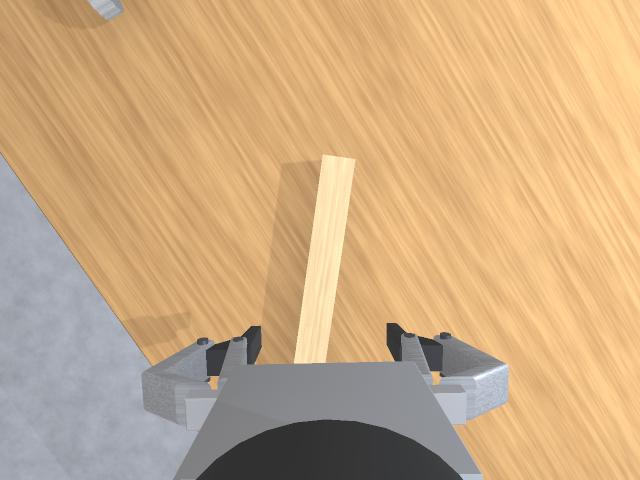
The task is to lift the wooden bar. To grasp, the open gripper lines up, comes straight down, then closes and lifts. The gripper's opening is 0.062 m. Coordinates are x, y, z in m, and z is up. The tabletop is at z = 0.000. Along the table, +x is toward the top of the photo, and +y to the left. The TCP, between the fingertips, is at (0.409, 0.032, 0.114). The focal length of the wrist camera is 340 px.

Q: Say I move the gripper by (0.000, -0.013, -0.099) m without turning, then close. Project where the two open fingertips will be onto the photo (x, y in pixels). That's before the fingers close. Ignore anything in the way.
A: (299, 289) and (378, 287)

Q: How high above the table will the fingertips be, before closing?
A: 0.015 m

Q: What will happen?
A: It's held firmly, and lifts cleanly.

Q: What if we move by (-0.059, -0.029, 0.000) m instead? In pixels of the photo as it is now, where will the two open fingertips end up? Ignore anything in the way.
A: (319, 448) and (440, 446)

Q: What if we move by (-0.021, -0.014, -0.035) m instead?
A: (294, 348) and (397, 346)

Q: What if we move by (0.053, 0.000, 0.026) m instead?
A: (247, 233) and (401, 229)

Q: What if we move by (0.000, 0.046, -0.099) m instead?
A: (224, 288) and (303, 287)

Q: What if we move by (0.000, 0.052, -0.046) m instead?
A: (192, 308) and (290, 306)

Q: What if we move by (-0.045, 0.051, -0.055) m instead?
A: (200, 369) and (292, 367)

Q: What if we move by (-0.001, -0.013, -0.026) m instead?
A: (291, 321) and (400, 318)

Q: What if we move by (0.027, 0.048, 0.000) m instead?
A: (162, 283) and (289, 281)
